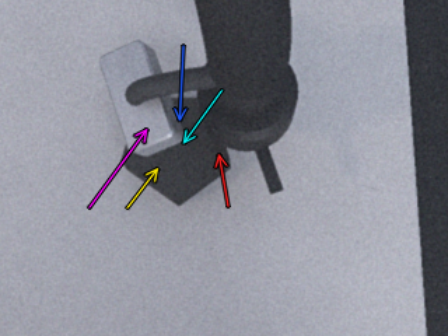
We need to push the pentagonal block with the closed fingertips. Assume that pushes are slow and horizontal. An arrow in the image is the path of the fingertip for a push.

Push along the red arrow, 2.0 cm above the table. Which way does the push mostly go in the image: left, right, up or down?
up

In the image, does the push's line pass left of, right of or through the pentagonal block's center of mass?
Right of it

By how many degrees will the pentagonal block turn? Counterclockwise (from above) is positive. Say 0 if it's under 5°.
28
